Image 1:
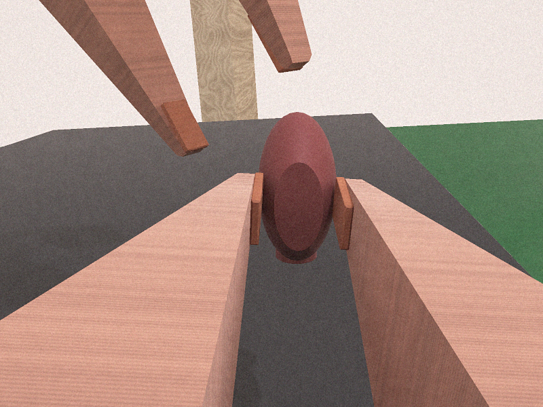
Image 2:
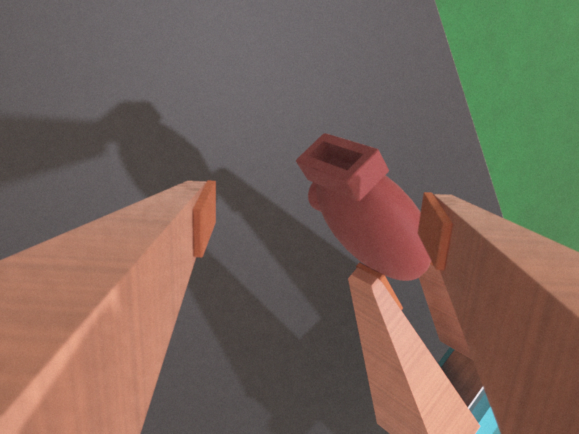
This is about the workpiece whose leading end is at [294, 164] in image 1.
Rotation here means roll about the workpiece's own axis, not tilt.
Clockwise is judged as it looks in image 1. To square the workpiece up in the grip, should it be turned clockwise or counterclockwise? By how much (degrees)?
Clockwise, 3 degrees
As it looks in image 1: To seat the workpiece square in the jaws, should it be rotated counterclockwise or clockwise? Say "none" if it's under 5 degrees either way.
none
